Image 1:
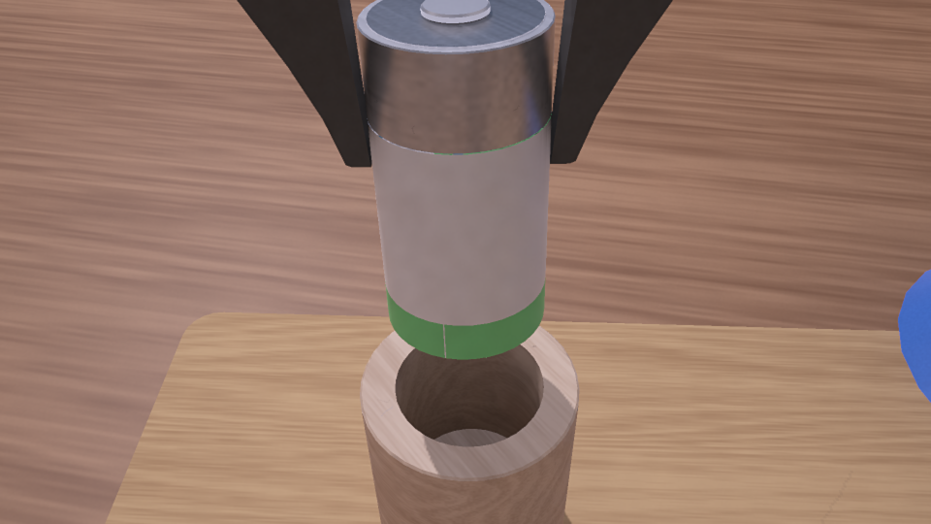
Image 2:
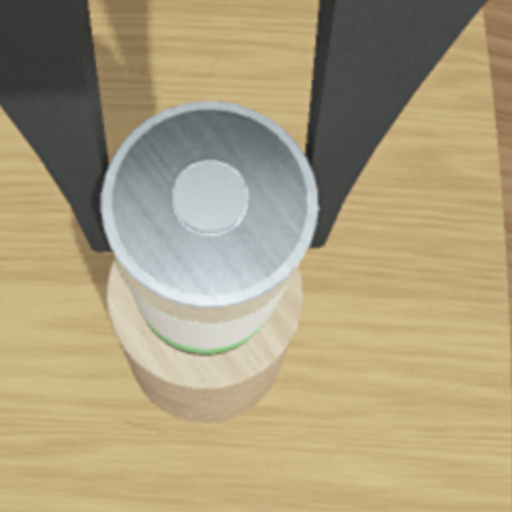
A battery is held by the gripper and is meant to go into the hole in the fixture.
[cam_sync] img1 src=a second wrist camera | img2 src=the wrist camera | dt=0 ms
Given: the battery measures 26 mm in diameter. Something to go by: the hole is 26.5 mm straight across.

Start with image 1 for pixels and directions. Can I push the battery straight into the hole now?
Not yet. Tilt the battery's top 7° nearer to the camera, pivoting on its tip. Move the battery 3.2 mm nearer to the camera. Then guide it straight in.
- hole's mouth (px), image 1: [469, 383]
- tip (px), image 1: [466, 307]
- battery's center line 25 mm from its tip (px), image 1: [461, 178]
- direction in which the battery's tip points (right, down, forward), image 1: [0.03, 0.80, 0.59]
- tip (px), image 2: [205, 281]
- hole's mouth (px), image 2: [204, 290]
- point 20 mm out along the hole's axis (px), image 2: [204, 256]
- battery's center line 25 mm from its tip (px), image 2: [207, 248]
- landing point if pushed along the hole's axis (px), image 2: [206, 306]
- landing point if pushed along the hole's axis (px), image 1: [467, 369]
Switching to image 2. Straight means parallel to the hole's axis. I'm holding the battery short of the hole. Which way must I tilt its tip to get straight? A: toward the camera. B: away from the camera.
A
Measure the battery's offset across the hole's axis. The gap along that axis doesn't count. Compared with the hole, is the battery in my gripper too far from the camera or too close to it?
It's too close to the camera.
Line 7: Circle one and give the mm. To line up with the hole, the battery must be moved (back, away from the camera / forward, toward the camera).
Back, away from the camera, 3.2 mm
